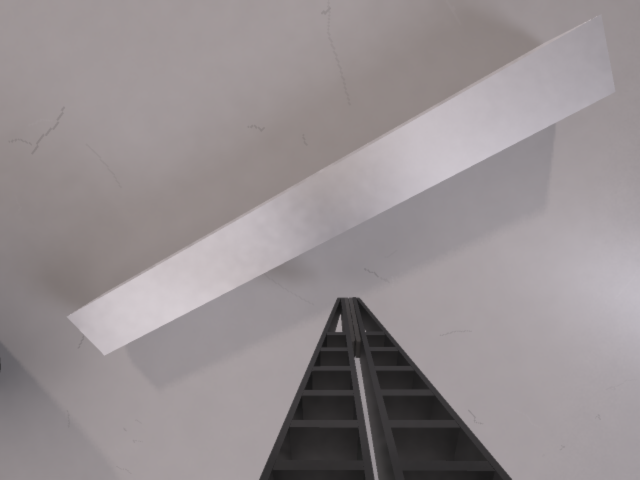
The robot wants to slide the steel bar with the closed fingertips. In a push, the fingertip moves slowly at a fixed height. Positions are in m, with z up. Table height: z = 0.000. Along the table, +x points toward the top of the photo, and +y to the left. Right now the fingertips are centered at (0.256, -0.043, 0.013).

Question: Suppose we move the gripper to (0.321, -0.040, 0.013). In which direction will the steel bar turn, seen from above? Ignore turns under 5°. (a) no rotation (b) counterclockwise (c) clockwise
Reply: b

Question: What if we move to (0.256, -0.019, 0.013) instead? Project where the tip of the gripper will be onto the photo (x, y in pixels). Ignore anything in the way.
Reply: (293, 304)

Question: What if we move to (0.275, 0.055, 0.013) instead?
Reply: (116, 262)

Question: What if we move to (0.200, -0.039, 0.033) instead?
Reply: (338, 439)
